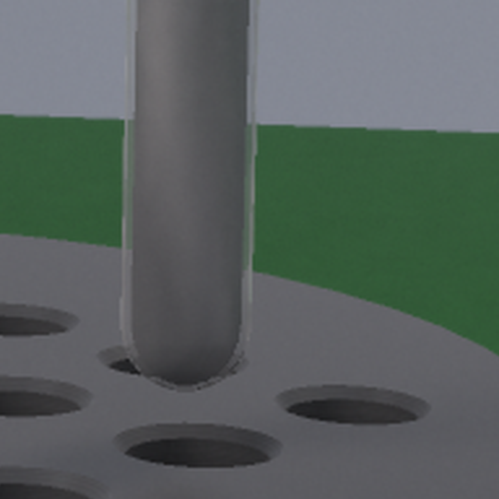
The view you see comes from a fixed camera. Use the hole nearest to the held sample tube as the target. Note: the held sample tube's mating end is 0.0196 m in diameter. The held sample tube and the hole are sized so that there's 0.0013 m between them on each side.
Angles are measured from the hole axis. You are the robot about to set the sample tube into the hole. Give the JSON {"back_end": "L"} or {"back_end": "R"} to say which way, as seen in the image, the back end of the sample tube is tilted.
{"back_end": "L"}

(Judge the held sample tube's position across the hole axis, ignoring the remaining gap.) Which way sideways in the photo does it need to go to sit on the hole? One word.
right

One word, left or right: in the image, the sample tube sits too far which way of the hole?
left

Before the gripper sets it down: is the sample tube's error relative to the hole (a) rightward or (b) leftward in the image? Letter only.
b
